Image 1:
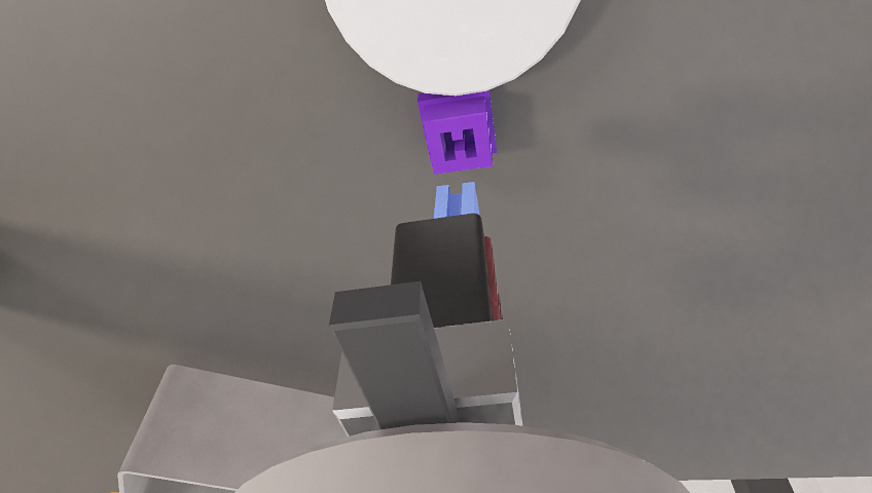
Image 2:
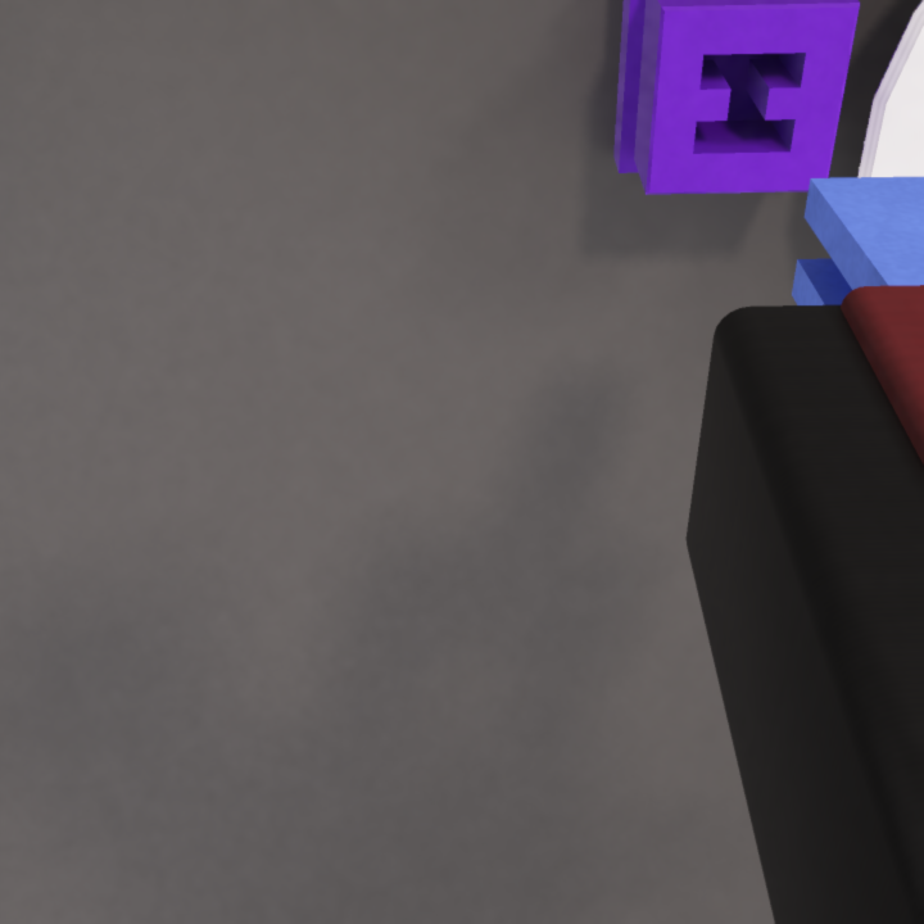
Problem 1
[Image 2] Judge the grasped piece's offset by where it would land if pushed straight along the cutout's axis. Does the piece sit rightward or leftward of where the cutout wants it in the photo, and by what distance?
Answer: Rightward, 3.3 mm
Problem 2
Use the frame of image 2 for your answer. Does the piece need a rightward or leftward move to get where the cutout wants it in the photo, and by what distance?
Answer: Leftward, 3.3 mm
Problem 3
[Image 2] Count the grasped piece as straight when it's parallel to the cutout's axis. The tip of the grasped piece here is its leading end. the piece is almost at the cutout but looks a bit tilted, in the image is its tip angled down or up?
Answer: its tip is angled down.
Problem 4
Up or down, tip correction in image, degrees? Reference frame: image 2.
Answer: Up 2°
